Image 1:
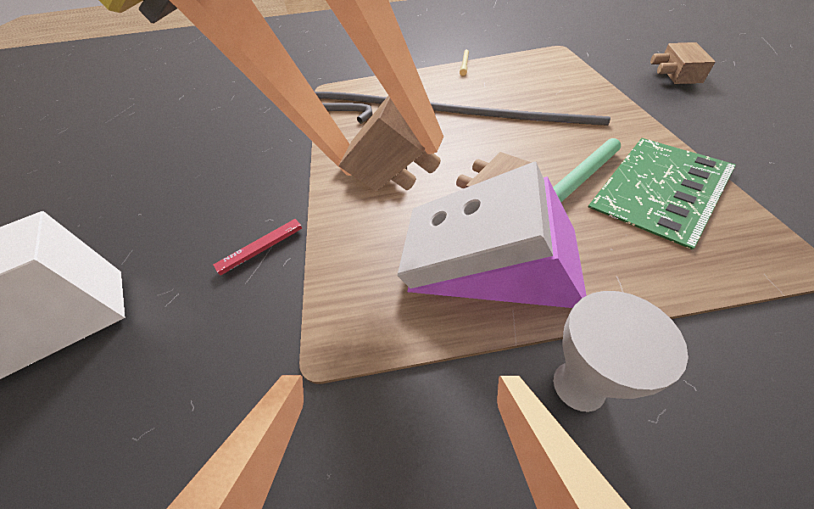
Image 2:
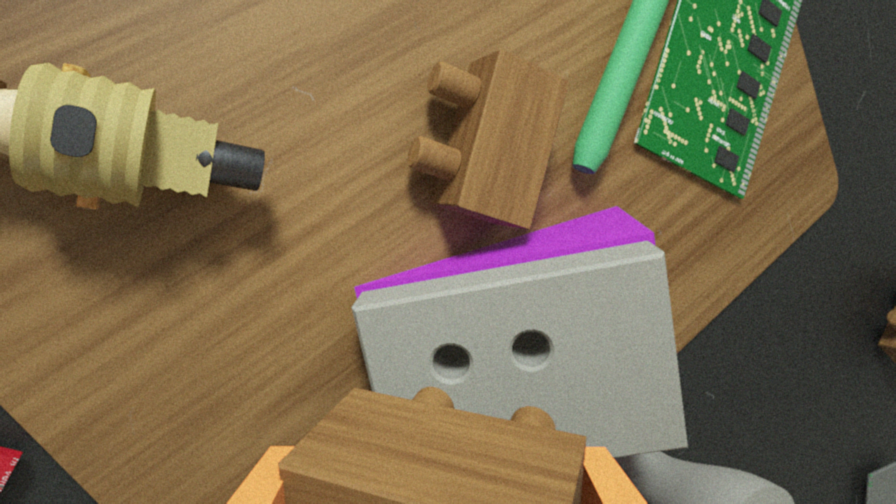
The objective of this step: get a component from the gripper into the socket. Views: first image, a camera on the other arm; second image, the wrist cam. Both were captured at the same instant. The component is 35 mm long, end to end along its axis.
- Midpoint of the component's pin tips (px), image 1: (423, 175)
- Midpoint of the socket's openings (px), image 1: (453, 212)
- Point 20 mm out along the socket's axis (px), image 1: (434, 186)
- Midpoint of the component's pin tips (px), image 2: (483, 414)
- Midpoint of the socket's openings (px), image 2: (491, 357)
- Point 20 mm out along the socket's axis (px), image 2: (493, 397)
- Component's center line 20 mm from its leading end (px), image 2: (445, 482)
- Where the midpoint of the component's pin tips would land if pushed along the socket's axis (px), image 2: (482, 355)
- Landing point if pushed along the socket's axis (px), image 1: (450, 213)

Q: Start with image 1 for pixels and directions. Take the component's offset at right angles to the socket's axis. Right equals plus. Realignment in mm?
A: 1 mm

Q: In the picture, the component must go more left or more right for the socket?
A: More right

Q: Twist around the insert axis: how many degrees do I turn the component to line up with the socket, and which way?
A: 12°, counterclockwise

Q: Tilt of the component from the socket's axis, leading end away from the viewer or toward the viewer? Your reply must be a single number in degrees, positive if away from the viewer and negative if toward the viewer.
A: -8

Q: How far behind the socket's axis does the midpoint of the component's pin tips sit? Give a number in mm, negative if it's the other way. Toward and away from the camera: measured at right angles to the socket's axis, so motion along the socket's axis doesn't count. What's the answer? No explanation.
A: 2
